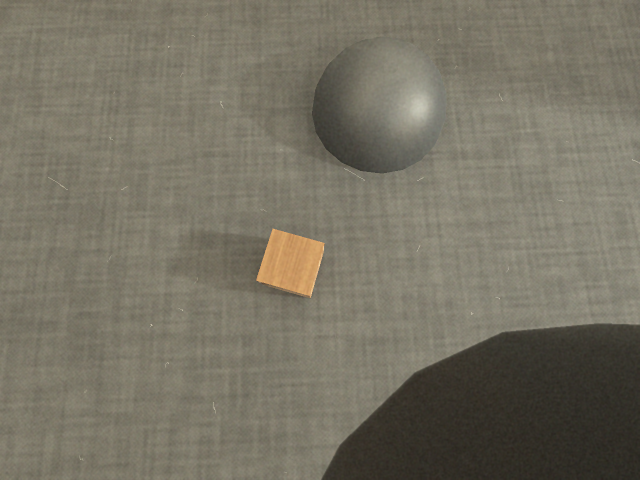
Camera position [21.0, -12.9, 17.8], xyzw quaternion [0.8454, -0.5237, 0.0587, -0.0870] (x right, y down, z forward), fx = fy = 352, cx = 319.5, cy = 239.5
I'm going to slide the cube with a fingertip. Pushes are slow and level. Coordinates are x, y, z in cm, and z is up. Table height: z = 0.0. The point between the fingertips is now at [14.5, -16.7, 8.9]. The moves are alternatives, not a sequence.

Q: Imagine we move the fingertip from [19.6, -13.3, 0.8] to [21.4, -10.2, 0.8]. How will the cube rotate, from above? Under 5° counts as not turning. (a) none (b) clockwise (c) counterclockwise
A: b

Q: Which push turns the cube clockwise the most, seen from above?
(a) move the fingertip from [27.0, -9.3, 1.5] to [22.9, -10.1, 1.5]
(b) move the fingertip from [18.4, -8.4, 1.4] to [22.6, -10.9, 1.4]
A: (b)

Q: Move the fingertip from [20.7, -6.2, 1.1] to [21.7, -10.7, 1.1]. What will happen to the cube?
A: It slides, and turns counterclockwise by about 20° (seen from above).

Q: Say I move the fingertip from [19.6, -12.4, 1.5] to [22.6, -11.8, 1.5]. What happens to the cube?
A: It slides, and turns counterclockwise by about 35° (seen from above).

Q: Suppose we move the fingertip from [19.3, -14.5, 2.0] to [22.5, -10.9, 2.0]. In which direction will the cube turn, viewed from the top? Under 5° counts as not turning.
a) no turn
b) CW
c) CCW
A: c
